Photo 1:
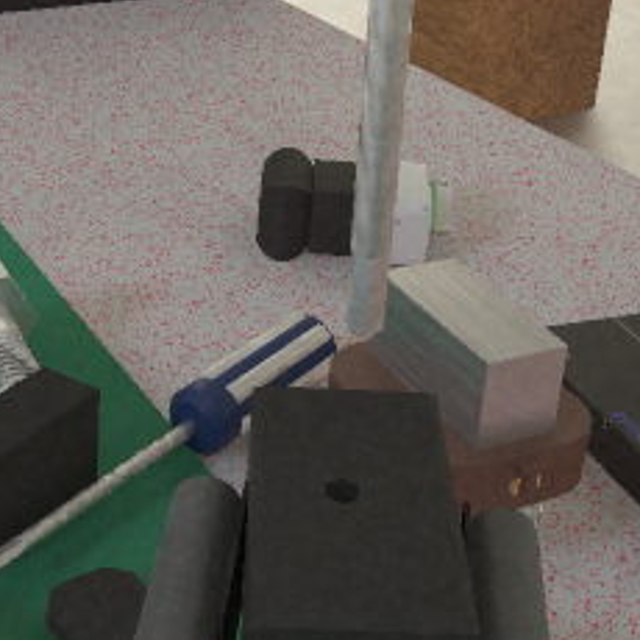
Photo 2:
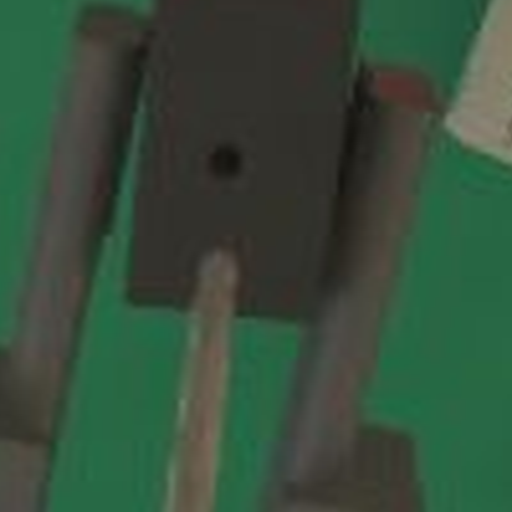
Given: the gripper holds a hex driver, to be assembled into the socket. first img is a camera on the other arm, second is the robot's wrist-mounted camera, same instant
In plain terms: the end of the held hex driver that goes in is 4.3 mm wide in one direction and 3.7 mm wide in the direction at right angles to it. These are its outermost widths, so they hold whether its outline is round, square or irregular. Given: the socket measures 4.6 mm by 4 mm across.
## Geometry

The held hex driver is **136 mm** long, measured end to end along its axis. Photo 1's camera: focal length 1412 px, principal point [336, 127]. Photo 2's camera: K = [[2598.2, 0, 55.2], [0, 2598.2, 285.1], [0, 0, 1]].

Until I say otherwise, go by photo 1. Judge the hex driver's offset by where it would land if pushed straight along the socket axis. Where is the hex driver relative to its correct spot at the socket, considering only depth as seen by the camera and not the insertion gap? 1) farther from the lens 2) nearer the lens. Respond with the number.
2

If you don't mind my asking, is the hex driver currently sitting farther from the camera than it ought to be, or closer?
closer

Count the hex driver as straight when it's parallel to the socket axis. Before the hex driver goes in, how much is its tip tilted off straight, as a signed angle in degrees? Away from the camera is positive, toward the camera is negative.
+2°

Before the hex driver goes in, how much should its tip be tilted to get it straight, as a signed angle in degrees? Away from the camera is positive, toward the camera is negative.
-2°
